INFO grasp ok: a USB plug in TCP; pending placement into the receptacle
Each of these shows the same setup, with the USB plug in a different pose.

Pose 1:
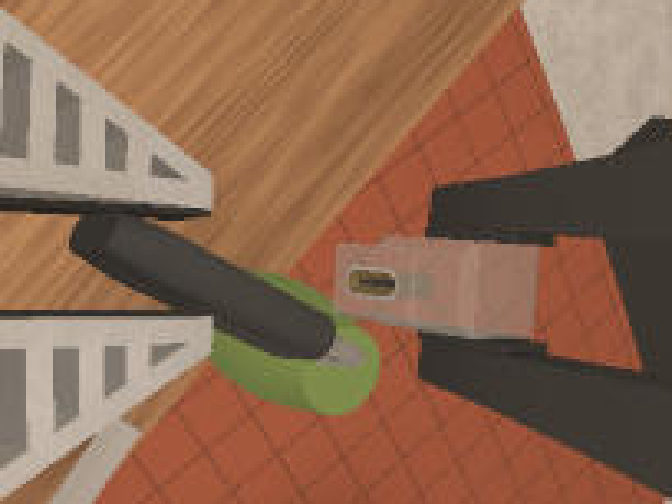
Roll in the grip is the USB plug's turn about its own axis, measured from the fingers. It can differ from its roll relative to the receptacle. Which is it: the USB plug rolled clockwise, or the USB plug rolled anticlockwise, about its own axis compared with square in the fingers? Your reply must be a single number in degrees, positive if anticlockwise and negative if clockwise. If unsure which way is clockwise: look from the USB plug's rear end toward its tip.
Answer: -1
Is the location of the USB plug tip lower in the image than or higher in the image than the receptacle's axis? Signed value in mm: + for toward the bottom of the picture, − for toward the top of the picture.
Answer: 9.2
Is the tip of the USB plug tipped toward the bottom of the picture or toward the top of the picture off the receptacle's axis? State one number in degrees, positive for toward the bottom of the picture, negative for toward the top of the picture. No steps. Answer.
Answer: 21

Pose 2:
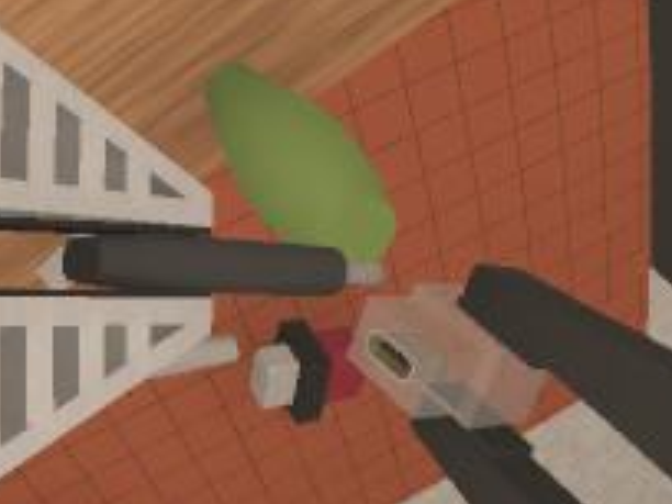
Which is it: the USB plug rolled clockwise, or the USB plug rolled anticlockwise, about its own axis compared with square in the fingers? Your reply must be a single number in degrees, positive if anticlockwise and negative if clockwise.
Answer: 0
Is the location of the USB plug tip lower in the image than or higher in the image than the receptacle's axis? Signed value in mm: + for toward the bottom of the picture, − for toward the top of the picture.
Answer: -10.2
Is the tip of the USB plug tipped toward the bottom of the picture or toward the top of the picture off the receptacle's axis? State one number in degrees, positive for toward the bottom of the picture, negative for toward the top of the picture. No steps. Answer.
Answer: 1

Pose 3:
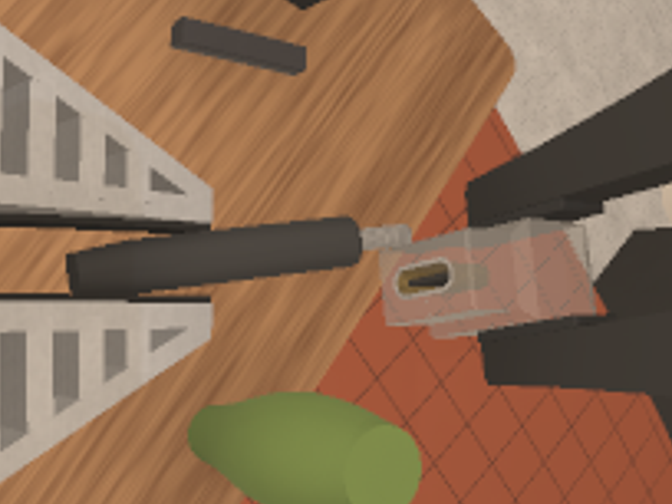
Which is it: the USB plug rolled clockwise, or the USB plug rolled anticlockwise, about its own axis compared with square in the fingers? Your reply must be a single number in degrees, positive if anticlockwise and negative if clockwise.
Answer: -1
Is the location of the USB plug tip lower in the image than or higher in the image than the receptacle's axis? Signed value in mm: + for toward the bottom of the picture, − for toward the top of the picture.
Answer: -4.9
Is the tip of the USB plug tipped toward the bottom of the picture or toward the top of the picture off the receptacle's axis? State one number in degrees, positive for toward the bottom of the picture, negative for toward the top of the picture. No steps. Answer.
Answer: -9

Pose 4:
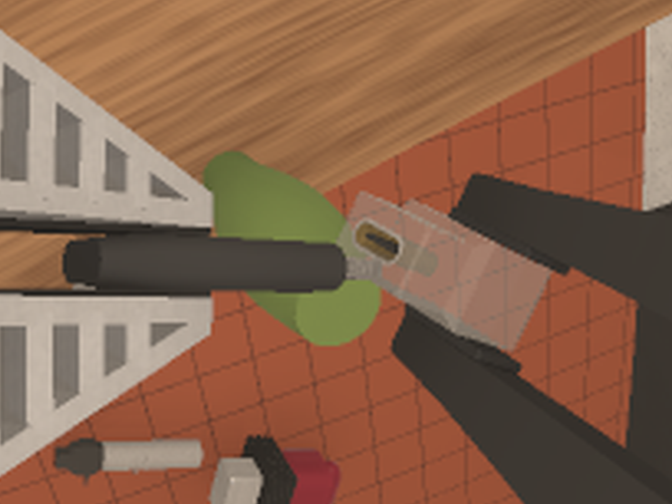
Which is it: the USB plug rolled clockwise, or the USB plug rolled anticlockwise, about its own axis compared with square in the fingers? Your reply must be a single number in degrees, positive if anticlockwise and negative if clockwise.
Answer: 0
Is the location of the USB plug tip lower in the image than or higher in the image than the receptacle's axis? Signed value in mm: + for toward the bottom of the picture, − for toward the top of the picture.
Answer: 3.9
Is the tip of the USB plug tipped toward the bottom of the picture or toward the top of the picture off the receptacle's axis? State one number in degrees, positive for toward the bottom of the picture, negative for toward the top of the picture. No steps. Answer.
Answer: -13

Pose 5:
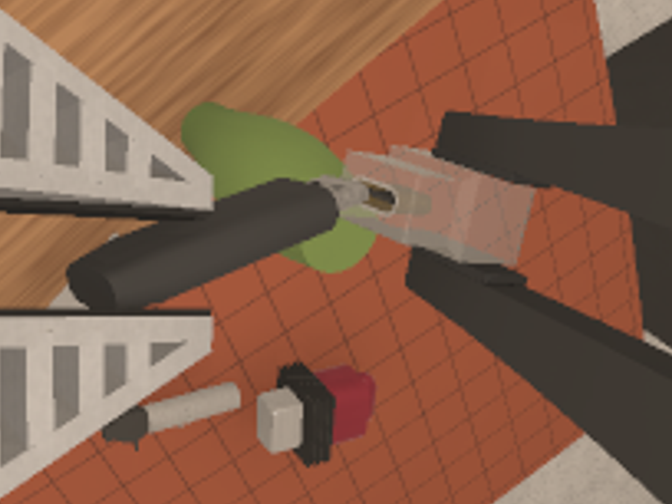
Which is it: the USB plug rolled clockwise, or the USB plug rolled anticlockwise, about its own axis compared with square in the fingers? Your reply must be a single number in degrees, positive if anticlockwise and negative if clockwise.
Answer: -15
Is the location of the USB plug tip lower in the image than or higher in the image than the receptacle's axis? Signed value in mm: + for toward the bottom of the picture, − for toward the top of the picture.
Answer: -0.7
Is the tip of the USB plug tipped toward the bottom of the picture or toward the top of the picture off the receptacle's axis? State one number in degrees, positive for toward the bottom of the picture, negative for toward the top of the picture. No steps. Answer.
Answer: -19

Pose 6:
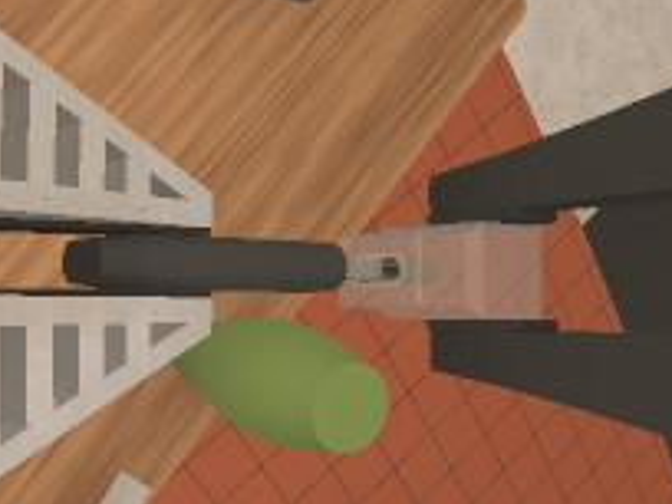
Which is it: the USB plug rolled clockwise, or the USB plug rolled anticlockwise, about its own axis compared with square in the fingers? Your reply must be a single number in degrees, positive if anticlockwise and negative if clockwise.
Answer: 0
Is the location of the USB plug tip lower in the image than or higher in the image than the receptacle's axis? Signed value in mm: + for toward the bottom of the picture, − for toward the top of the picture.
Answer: 0.0
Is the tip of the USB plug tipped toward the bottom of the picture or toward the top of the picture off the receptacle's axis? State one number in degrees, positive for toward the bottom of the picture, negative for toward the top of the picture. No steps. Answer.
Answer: 0
